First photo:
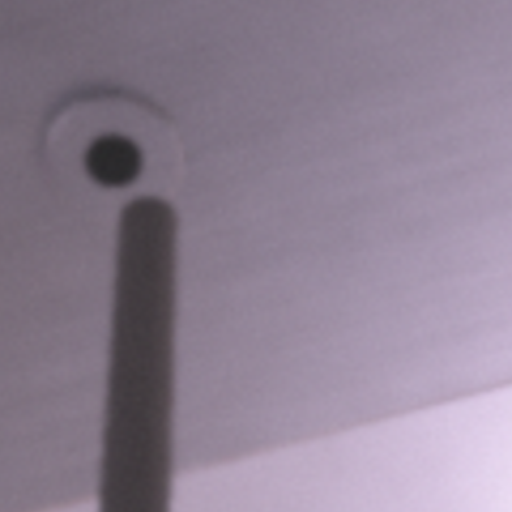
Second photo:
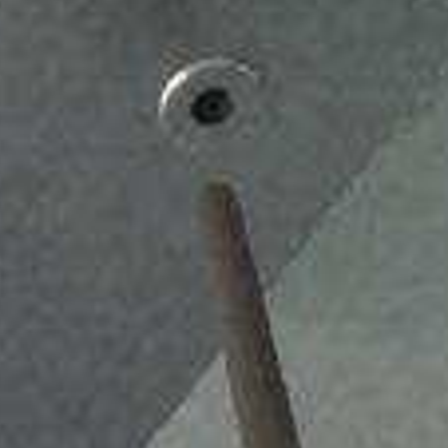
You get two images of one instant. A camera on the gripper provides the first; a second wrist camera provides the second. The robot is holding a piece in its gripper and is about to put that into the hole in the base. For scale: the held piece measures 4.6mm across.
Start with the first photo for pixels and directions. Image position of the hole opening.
(113, 161)
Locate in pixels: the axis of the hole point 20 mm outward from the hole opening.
(98, 269)
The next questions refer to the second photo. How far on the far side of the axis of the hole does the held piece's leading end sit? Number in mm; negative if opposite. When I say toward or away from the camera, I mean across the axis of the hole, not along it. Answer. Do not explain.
1.4
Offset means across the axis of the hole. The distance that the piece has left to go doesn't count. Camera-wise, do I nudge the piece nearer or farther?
nearer
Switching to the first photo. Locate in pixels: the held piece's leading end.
(148, 216)
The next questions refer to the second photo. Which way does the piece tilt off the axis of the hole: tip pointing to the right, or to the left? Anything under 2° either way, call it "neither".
Right
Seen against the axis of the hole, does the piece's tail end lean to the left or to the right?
Left
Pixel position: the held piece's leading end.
(214, 198)
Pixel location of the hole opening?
(212, 106)
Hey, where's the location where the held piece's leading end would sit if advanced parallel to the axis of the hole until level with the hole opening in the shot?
(189, 127)
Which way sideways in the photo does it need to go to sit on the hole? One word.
right
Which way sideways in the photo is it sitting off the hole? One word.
left
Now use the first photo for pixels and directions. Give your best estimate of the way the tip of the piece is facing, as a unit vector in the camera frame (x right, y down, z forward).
[0.08, -0.47, 0.88]
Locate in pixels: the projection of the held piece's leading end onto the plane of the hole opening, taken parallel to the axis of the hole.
(153, 157)
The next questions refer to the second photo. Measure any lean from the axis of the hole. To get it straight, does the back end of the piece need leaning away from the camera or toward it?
Away from the camera
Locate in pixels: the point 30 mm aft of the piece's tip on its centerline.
(262, 405)
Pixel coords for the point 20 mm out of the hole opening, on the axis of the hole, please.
(261, 235)
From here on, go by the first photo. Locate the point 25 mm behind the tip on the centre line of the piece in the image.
(138, 435)
